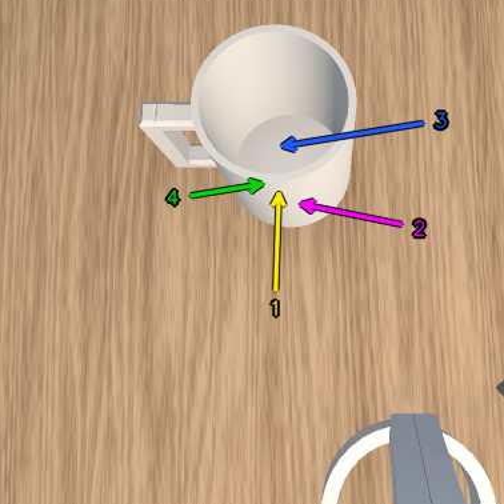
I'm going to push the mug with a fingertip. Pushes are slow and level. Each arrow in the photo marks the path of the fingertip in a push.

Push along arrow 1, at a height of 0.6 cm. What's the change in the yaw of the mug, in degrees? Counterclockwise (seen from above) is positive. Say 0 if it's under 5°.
0

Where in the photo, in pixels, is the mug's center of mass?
[273, 144]

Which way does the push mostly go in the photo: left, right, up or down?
up
